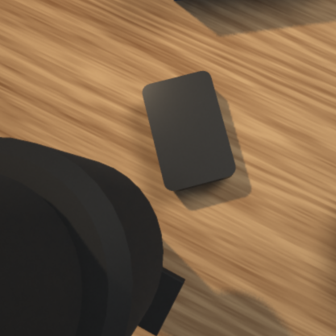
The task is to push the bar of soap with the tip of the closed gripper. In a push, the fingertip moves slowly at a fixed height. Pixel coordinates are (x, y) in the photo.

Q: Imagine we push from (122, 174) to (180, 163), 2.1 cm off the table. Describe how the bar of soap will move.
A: It slides, and turns counterclockwise by about 20° (seen from above).
